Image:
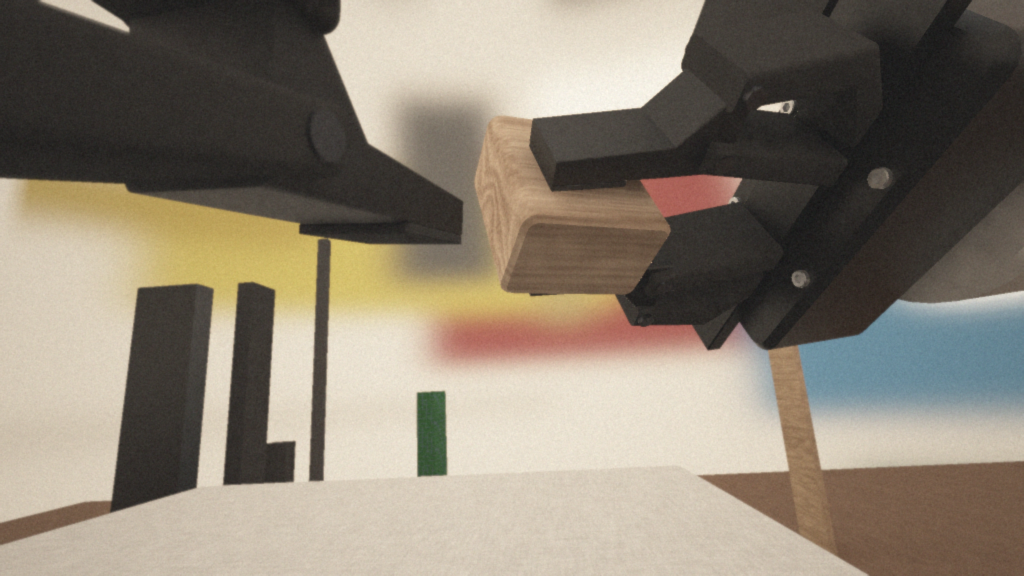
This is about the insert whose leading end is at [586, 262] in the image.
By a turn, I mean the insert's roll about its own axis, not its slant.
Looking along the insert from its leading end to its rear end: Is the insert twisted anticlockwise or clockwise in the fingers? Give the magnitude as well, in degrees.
Clockwise, 9°
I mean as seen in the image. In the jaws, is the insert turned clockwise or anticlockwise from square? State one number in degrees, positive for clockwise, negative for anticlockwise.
9
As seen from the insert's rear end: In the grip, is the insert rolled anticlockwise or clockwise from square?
Anticlockwise
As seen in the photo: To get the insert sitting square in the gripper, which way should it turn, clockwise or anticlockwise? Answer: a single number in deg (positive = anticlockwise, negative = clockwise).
9
